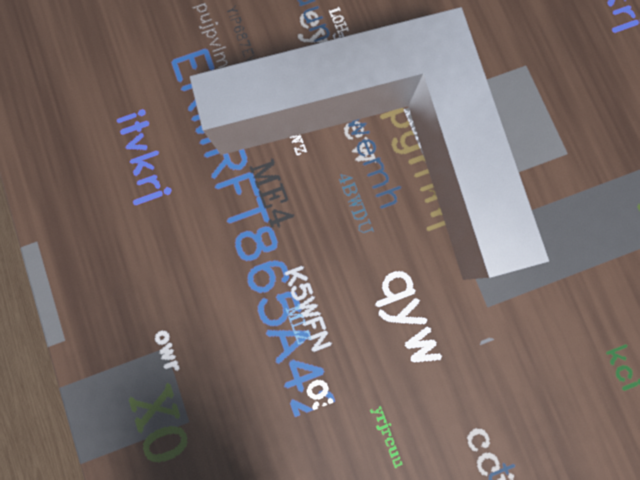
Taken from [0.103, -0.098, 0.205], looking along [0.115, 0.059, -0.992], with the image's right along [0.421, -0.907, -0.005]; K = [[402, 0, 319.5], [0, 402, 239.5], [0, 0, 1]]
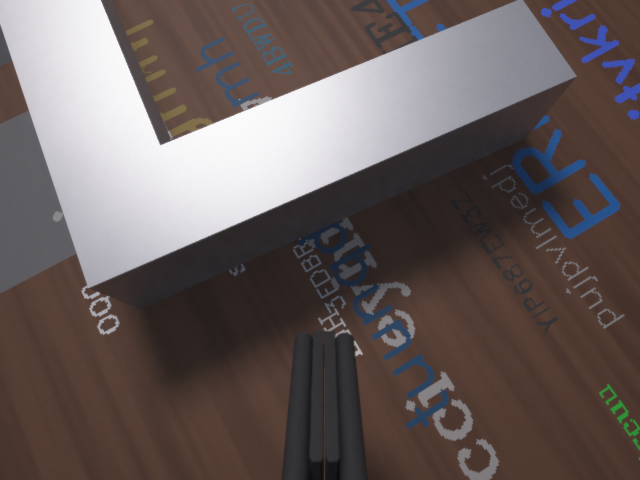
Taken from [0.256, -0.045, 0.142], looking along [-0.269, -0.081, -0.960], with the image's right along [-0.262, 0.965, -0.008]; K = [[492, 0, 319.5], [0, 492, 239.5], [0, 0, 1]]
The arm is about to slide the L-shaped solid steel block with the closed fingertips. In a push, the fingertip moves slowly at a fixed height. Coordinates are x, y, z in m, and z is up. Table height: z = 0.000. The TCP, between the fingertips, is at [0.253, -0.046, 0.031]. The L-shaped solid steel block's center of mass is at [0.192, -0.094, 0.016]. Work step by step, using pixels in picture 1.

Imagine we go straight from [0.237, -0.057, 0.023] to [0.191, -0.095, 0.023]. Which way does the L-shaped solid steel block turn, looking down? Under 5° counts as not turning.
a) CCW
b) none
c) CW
Center of mass: [390, 123]
Path: [359, 9] to [393, 120]
The line of the push goes through the center of mass.
That leaves almost no lever to turn it.
Answer: b
